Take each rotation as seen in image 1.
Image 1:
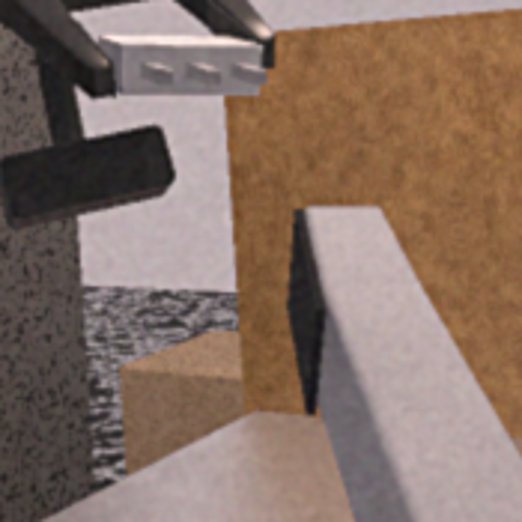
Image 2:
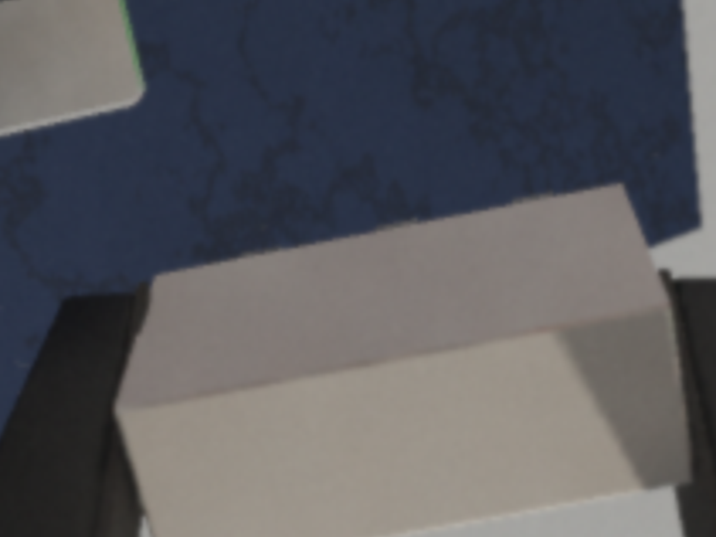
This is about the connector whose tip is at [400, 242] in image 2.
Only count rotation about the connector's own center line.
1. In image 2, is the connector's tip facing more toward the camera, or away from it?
away

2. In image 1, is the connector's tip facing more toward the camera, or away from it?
toward

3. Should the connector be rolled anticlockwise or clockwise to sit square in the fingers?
anticlockwise
